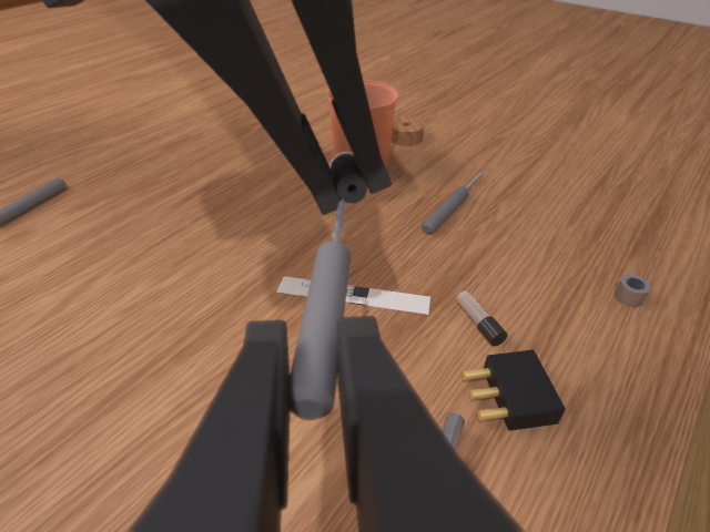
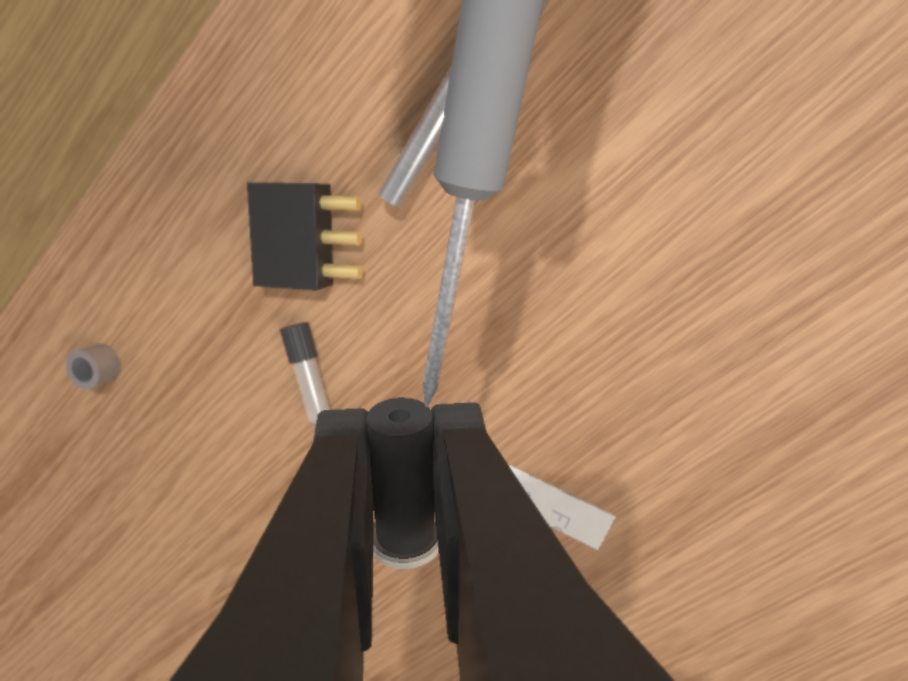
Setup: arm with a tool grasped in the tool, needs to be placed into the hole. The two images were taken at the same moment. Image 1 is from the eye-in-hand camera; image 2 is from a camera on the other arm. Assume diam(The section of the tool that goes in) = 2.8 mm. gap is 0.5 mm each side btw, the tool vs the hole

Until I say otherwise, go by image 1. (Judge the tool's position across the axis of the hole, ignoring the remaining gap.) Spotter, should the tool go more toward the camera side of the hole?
Yes
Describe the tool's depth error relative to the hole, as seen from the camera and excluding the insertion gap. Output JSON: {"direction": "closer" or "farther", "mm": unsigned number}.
{"direction": "farther", "mm": 2.8}
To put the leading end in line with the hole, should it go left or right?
right
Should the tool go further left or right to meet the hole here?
right
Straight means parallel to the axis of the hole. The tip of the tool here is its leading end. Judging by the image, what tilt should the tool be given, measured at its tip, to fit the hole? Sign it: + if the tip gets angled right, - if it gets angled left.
-10°
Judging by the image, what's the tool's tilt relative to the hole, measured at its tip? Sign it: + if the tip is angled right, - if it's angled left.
10°
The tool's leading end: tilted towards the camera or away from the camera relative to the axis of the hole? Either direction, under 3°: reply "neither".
towards
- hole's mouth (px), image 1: (352, 189)
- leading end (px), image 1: (342, 199)
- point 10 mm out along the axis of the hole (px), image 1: (354, 198)
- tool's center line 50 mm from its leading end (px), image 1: (330, 276)
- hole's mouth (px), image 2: (399, 415)
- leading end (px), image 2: (426, 406)
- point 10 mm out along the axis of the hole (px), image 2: (396, 364)
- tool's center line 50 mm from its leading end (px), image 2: (483, 100)
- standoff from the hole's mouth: 0.02 cm
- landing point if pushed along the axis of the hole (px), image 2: (426, 407)
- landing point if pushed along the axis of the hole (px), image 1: (342, 199)
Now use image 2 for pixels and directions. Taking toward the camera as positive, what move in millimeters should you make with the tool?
2.1 mm
